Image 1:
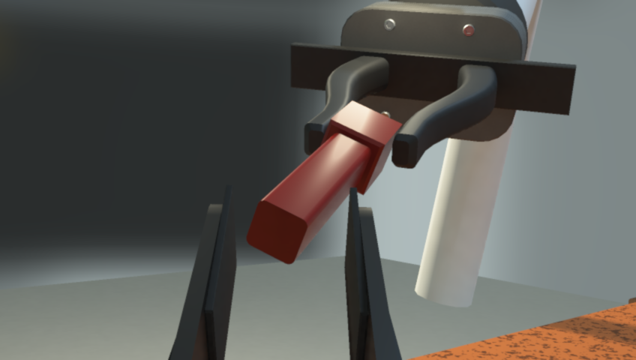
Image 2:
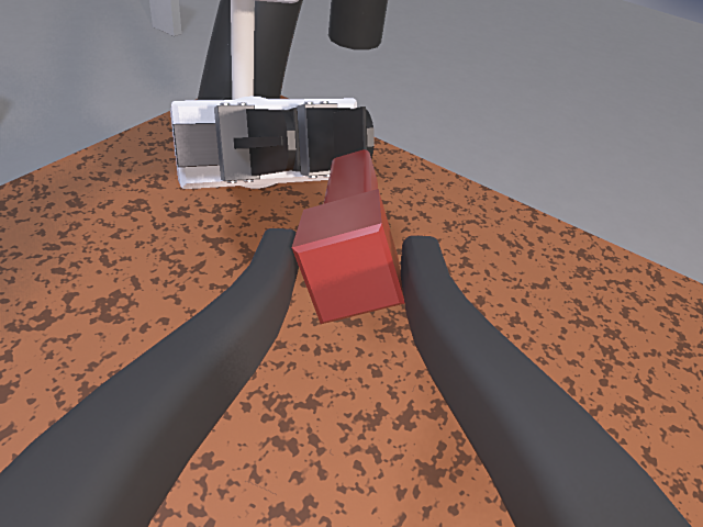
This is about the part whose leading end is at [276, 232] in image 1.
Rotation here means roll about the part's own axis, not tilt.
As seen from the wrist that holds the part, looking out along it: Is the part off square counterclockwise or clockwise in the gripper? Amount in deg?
counterclockwise, 19 degrees
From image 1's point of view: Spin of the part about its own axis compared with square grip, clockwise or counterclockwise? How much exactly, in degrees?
clockwise, 19 degrees
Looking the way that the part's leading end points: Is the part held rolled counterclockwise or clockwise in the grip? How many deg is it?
counterclockwise, 19 degrees
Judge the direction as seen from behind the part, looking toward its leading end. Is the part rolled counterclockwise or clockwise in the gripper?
counterclockwise
